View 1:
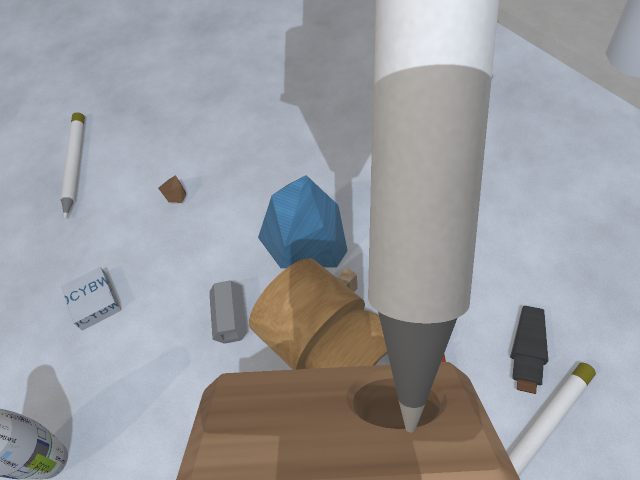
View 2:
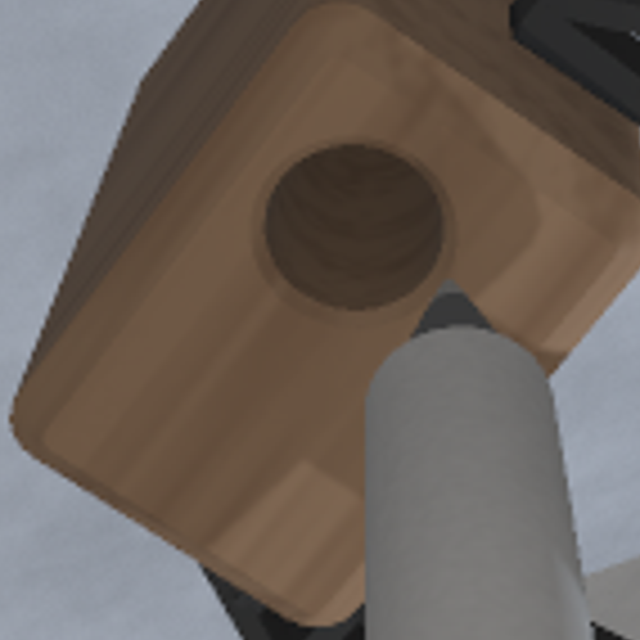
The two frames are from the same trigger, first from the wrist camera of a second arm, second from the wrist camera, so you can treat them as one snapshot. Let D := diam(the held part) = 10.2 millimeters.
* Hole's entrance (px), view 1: (396, 396)
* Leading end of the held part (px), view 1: (410, 429)
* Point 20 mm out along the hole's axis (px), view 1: (395, 244)
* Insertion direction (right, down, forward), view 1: [0.05, 0.95, 0.32]
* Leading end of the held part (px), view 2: (449, 287)
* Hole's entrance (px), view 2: (353, 233)
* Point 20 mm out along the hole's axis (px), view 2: (332, 386)
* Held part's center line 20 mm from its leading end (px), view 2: (462, 445)
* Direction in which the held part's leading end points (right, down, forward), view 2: [-0.03, -0.35, 0.94]
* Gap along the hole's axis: 0.2 mm
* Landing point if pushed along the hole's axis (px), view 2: (449, 286)
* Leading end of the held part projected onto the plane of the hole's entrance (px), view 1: (410, 430)
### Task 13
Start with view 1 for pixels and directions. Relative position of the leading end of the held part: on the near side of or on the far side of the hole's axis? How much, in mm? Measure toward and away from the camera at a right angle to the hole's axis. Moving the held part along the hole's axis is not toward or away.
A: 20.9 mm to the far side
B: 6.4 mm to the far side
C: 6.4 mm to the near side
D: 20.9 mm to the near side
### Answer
C
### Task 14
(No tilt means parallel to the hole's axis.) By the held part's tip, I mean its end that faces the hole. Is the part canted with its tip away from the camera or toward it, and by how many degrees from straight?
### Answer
Tip away from the camera, 2°
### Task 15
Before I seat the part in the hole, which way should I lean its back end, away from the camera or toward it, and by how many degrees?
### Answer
Away from the camera, by 2 degrees.
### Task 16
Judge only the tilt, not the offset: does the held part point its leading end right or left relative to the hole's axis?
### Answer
Left
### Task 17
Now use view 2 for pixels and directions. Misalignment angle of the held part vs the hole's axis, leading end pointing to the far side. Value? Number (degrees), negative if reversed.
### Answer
1
